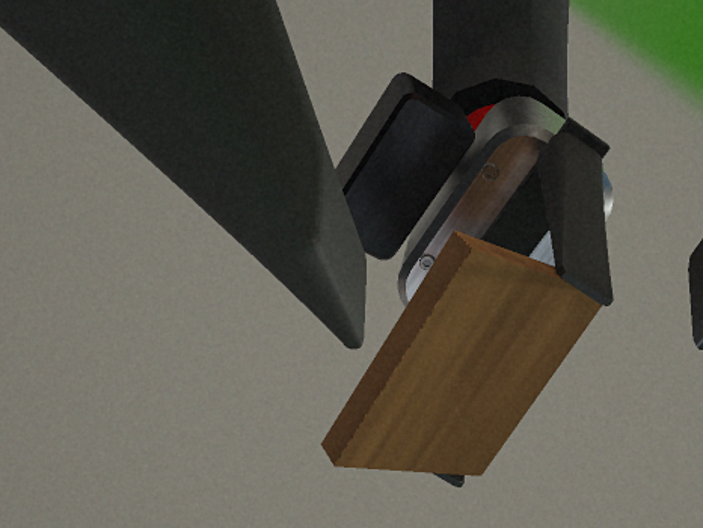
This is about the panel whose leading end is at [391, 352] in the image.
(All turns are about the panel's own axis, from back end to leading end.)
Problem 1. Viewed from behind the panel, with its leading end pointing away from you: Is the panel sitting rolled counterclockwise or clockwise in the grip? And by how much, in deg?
clockwise, 4°
